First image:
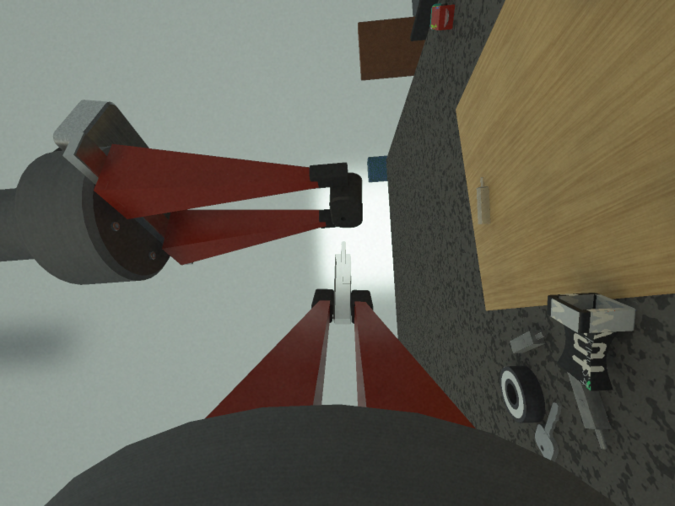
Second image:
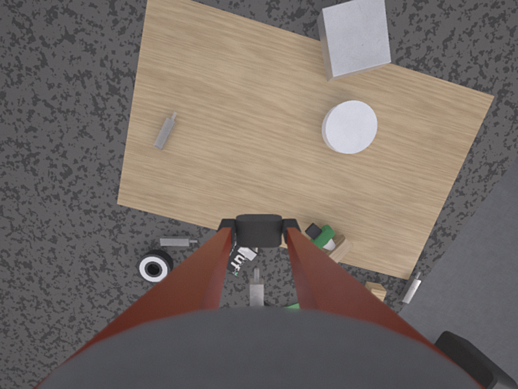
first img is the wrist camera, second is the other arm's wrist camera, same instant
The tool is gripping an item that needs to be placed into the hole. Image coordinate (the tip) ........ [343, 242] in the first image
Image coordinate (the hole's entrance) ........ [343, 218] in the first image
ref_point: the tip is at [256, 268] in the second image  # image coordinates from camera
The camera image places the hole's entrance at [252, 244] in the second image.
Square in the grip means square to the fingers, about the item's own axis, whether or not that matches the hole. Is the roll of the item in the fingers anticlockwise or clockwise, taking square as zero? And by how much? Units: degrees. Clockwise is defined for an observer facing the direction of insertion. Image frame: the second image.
Can't tell exactly from this view: probably between 23° clockwise and 22° anticlockwise. I'd look again from closer, or from another side.
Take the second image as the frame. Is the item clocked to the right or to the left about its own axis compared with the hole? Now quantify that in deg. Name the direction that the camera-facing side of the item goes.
Hard to tell from this view: somewhere between 38° left and 6° right. A closer look or another angle would help.
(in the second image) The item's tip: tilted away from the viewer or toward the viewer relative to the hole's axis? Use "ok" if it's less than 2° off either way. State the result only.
ok
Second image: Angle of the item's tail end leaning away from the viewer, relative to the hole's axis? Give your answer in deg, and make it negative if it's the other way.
0
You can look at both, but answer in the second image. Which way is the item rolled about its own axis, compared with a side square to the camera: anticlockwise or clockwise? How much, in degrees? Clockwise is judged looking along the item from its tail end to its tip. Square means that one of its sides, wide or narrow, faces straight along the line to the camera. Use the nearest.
Unclear from this view: somewhere between 42° clockwise and 47° anticlockwise. I'd look again from closer, or from another side.
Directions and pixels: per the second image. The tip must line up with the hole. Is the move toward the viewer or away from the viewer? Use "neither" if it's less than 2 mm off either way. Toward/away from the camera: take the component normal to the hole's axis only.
neither
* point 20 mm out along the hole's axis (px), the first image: [342, 248]
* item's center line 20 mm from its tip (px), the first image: [343, 275]
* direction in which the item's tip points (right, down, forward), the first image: [0.03, -0.89, 0.46]
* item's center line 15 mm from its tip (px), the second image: [256, 288]
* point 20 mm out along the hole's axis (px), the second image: [252, 272]
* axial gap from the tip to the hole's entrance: 1.78 cm
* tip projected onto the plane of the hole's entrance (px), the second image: [256, 243]
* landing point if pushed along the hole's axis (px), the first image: [344, 216]
